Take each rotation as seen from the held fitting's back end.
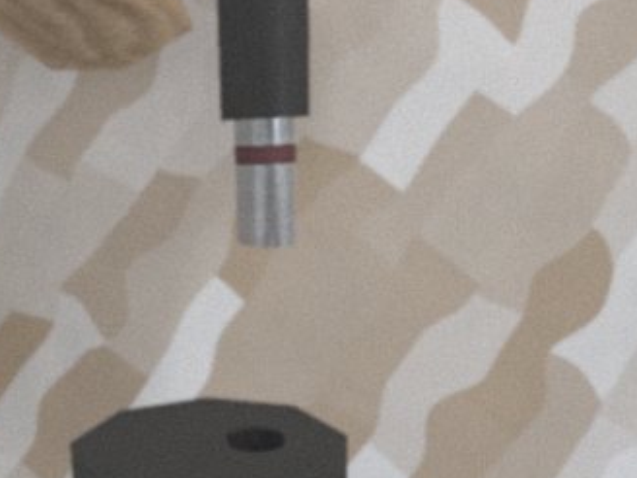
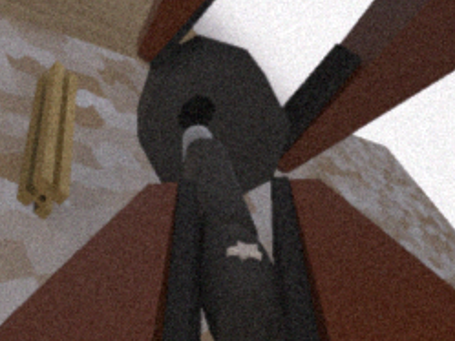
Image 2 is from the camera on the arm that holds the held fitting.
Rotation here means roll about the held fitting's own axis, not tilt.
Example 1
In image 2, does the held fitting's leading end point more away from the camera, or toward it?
away
